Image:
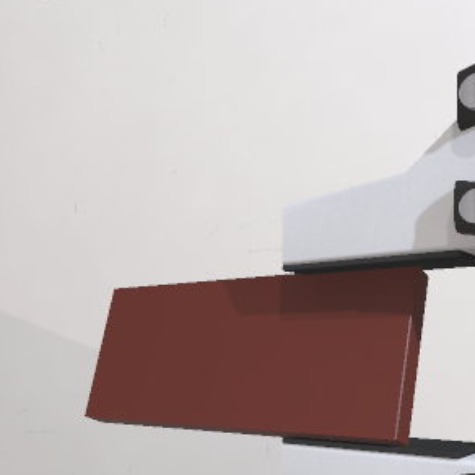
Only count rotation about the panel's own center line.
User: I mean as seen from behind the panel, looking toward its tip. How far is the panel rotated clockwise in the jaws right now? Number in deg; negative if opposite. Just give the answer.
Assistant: 18
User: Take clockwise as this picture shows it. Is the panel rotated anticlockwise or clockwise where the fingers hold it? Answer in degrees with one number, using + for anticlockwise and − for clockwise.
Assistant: -18
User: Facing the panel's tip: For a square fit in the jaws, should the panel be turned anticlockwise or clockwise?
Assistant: Clockwise
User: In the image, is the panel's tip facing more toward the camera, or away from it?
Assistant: Away
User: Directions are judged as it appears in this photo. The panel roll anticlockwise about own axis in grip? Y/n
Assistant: No
